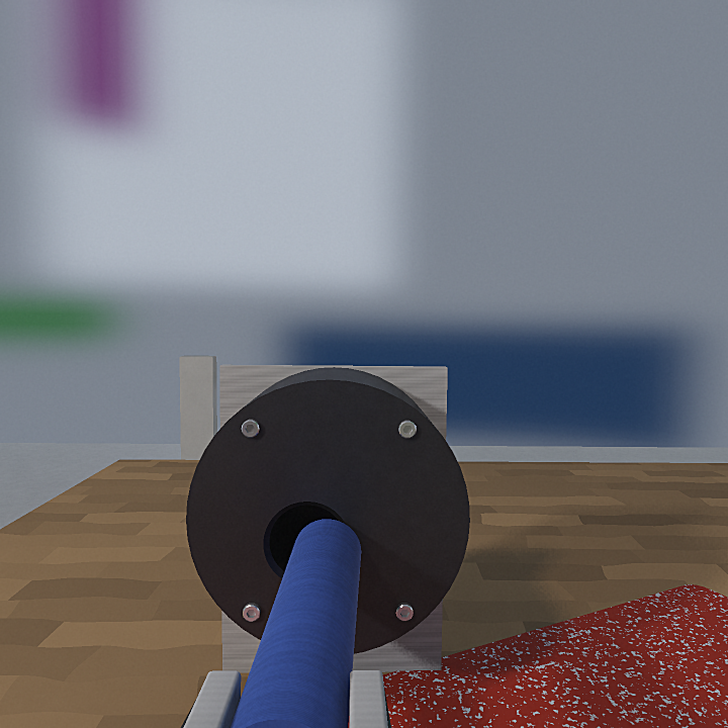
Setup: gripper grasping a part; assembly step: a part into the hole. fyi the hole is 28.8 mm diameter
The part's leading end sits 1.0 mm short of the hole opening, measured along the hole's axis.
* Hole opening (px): (307,544)
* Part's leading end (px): (327,551)
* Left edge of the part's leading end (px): (294,546)
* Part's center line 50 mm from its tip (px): (311,629)
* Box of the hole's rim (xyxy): [268, 507, 345, 581]
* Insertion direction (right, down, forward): [-0.02, -0.07, 1.00]
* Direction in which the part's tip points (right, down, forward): [0.03, -0.11, 0.99]
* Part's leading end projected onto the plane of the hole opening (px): (327,550)
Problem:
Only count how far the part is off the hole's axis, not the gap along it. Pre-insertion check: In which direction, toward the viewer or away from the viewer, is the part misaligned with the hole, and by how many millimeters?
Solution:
Away from the viewer, 1.2 mm
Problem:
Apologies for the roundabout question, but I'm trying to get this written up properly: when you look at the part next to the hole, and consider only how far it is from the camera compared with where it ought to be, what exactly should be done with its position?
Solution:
Move it closer to the camera
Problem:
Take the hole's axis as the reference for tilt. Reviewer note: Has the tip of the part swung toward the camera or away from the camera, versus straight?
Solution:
The tip has swung 3° toward the camera.
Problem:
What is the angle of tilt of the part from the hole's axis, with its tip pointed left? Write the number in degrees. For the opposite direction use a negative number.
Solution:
-3
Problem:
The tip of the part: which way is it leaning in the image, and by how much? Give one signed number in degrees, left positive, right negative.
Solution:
-3°
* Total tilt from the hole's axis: 4°
